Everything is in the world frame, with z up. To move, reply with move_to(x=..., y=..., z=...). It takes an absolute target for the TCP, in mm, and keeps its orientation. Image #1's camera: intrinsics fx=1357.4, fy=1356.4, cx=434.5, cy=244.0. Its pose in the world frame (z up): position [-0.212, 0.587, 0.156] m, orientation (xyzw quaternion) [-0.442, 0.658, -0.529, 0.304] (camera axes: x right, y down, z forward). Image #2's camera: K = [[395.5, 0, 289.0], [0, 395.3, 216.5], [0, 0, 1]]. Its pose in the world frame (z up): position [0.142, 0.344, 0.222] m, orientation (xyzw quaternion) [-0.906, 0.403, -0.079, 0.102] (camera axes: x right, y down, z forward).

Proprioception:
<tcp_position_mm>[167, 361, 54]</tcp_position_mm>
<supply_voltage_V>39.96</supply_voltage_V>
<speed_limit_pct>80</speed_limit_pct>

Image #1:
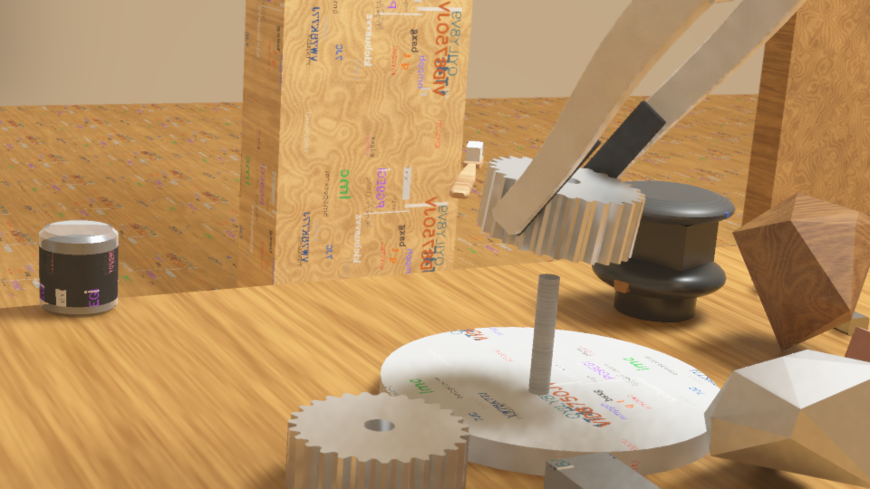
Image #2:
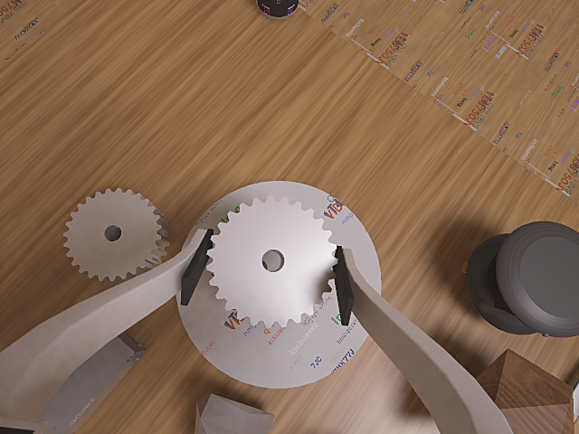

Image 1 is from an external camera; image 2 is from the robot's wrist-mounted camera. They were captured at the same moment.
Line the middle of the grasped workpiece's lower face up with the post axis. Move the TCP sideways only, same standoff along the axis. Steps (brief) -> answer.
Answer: Now at [167, 361, 54]
Move by [-4, 3, 0]
x: 167 - 4 = 163
y: 361 + 3 = 364
z: 54 + 0 = 54
Final answer: move_to(x=163, y=364, z=54)

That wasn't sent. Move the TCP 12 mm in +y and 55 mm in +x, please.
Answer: move_to(x=222, y=373, z=54)
